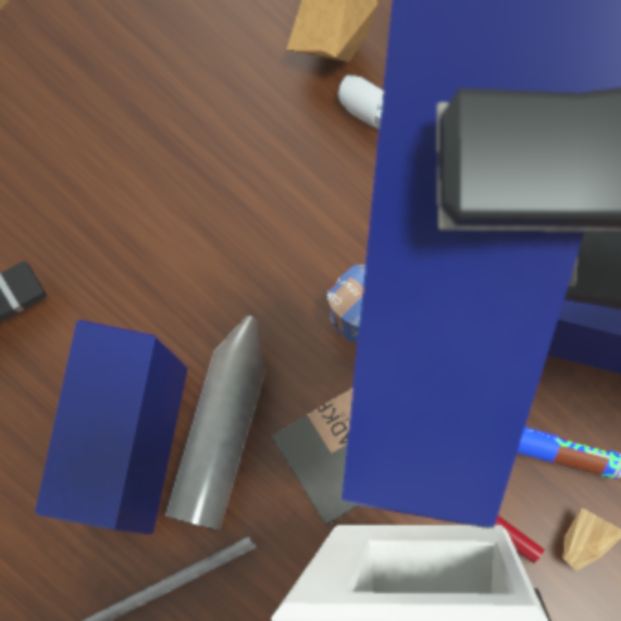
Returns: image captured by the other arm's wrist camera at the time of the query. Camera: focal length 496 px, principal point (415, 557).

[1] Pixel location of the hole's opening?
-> (431, 563)
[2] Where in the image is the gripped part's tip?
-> (421, 485)
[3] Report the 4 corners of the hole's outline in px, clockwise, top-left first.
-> (371, 542), (493, 542), (510, 592), (350, 590)
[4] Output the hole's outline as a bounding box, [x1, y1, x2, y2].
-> [350, 542, 510, 592]
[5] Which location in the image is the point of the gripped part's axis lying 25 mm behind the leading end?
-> (442, 380)
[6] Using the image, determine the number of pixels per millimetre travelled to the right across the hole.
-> 4.0
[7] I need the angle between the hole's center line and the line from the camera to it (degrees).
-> 70°
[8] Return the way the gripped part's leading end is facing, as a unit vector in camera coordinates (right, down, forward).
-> [-0.17, 0.82, 0.55]
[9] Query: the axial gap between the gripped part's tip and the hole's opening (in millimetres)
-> 19.1 mm
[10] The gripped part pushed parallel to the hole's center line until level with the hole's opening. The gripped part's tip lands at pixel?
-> (421, 560)
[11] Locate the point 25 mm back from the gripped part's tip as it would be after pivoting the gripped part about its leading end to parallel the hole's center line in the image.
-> (420, 374)
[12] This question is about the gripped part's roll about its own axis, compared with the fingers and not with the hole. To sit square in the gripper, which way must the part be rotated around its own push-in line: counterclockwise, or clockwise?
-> It must be rotated counterclockwise, by 9 degrees.
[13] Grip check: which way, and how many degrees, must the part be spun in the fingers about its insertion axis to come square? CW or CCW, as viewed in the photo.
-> CCW 9°
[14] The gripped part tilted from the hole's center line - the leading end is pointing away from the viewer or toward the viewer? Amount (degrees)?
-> Away, 14°
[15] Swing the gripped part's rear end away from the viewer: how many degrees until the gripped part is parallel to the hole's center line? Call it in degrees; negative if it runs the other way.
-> 14
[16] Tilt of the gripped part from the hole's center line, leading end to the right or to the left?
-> Left
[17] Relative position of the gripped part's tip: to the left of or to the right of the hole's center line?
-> Left
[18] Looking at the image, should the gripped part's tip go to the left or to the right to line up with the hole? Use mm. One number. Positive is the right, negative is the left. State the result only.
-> 2.4
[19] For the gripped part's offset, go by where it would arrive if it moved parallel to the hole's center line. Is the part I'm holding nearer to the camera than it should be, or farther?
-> It's farther than it should be.
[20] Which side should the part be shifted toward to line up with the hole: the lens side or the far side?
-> the lens side
